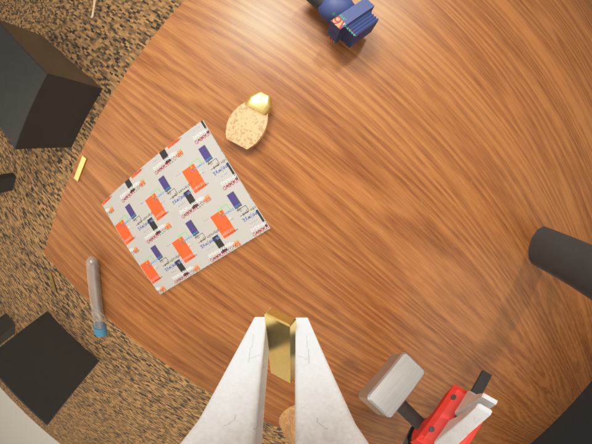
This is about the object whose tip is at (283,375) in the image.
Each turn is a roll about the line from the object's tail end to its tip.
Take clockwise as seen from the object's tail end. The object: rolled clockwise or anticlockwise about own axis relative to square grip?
clockwise
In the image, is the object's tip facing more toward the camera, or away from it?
away
